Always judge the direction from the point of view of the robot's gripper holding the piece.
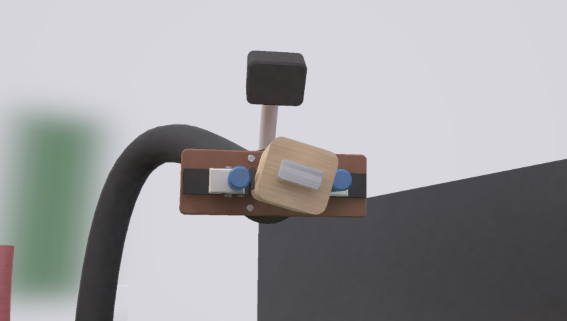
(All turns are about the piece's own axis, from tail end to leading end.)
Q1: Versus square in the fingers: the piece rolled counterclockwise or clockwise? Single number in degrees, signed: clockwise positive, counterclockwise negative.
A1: -15
